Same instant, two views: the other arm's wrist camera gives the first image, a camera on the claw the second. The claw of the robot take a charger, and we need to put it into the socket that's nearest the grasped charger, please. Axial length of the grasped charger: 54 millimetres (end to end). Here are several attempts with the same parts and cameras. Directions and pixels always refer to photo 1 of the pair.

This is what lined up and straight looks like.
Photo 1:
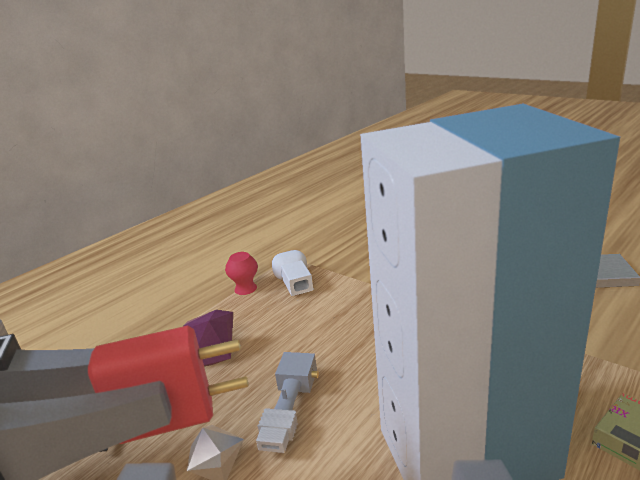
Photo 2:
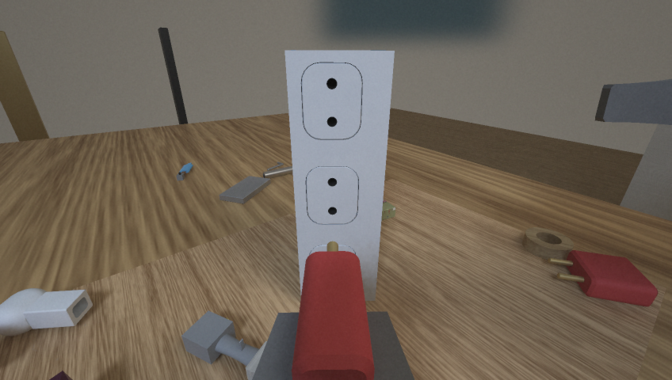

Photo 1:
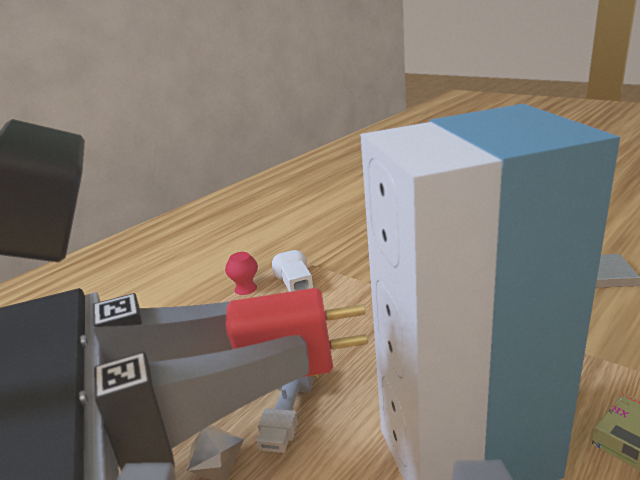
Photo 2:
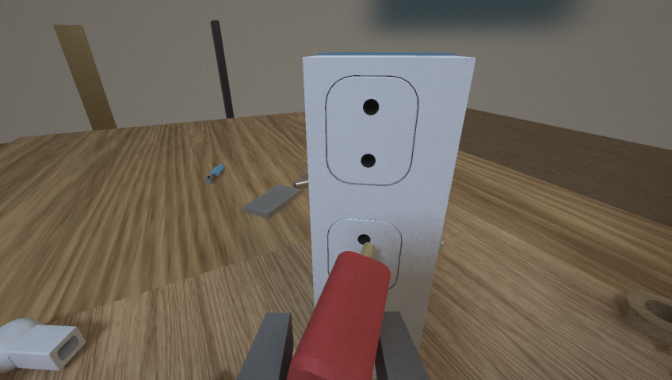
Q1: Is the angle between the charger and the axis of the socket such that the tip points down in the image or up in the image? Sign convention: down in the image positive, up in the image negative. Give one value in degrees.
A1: +4.4
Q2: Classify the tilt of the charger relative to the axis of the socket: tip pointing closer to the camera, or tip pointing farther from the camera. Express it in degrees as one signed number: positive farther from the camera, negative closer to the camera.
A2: -8.1
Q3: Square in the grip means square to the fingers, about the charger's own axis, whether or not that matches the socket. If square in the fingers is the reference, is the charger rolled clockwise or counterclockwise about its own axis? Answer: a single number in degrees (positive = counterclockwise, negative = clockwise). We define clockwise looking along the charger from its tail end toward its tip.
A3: -12.8
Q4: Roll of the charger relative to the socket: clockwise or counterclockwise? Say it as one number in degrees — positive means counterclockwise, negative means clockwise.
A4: -13.3
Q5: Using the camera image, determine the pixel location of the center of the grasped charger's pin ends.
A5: (366, 324)
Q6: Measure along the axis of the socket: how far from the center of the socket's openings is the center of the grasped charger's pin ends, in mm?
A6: 9.8 mm

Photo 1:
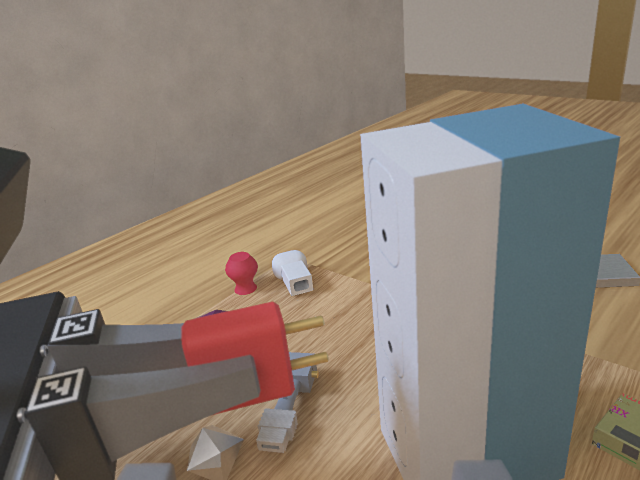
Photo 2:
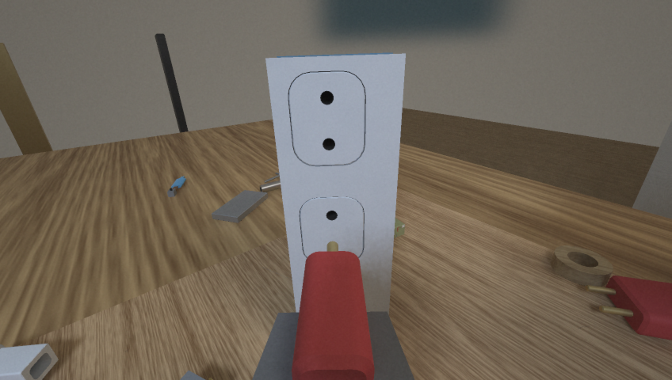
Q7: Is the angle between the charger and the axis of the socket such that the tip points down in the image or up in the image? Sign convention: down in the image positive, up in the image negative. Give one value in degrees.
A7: 0.0
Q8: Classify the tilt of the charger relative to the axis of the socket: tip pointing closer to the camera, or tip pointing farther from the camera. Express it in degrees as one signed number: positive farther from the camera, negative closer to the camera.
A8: 0.0
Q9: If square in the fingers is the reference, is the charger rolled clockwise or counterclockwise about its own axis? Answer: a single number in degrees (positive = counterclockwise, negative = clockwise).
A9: 0.0
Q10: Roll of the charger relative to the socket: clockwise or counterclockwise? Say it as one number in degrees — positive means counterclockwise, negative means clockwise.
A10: -1.8
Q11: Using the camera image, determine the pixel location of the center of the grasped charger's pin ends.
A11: (325, 338)
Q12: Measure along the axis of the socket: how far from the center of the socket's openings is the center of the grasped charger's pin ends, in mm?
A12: 27.7 mm

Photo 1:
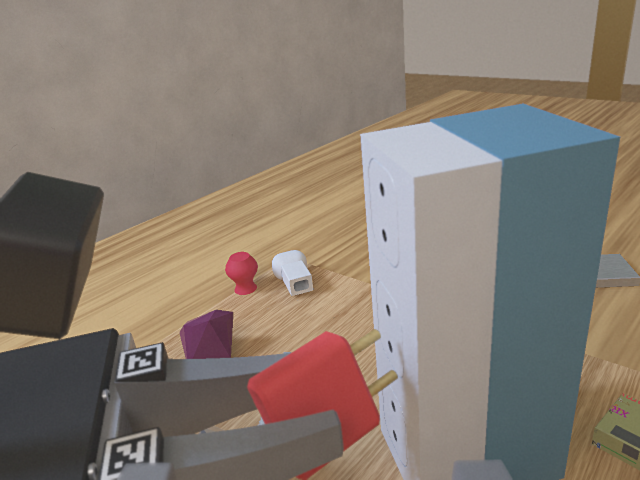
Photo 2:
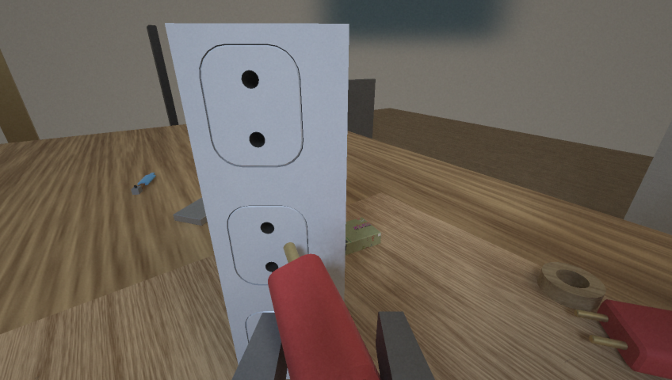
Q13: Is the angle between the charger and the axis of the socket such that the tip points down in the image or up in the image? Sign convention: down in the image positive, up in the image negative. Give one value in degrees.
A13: -18.2
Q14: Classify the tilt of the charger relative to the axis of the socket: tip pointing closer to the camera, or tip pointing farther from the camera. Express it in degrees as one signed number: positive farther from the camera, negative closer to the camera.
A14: +11.9
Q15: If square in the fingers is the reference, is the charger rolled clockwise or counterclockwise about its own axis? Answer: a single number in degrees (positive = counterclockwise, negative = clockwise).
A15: +18.5
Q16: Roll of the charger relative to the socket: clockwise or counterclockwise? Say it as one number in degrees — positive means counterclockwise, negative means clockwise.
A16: +19.8
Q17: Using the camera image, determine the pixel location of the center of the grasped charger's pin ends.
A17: (386, 353)
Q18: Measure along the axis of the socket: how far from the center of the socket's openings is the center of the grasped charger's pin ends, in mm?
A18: 5.7 mm

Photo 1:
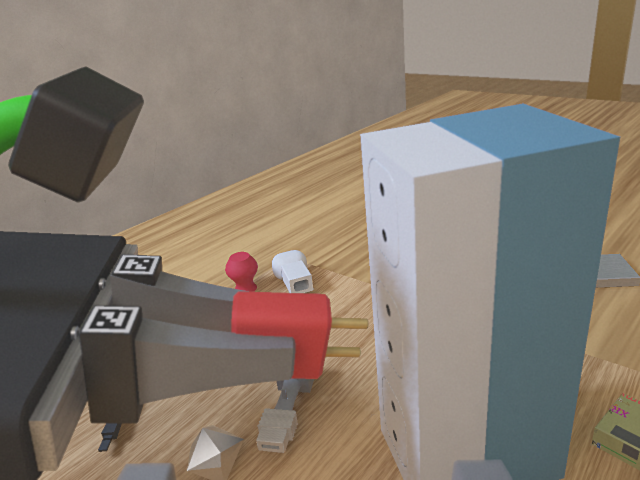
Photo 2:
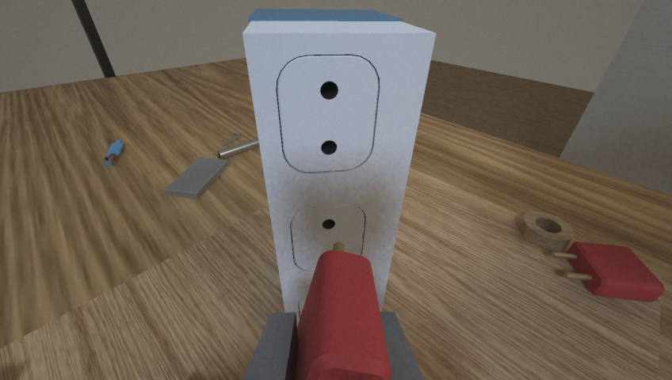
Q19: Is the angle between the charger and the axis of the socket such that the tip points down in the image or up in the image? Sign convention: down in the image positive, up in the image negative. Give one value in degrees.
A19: +14.1
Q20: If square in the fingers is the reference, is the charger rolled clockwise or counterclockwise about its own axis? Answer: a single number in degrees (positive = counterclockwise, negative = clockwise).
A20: -15.4
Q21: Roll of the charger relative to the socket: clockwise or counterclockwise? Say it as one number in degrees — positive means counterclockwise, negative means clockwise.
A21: -15.4
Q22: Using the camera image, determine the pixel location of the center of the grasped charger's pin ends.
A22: (363, 338)
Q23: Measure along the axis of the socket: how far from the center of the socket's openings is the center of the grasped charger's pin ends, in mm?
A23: 11.4 mm

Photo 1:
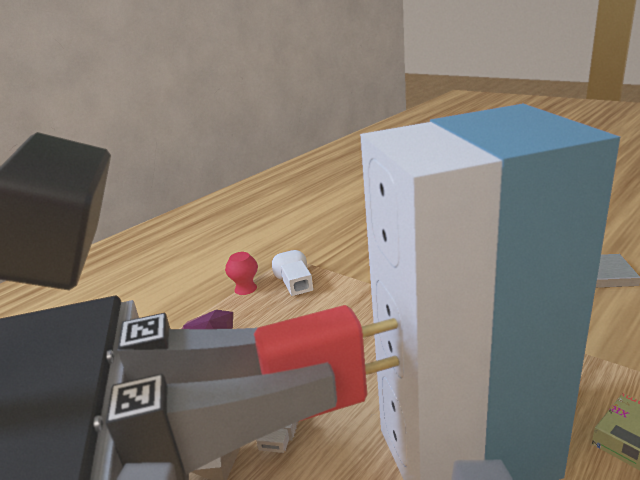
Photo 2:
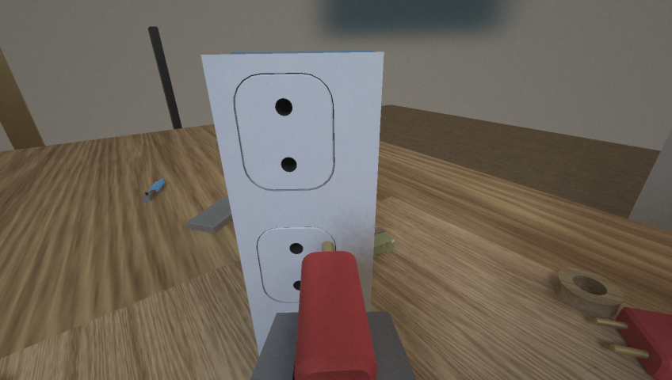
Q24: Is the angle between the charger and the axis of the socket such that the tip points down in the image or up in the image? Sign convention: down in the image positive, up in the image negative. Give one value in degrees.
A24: -1.9
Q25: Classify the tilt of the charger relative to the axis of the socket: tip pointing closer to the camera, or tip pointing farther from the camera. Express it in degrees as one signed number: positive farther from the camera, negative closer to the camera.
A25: +2.2
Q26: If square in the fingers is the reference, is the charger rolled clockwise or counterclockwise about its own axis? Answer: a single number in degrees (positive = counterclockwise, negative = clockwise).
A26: 0.0
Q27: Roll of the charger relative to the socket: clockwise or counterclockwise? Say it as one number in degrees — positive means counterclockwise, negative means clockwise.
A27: -0.9
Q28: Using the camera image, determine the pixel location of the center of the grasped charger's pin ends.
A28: (397, 342)
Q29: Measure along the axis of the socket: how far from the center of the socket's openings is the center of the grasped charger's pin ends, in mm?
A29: 1.1 mm
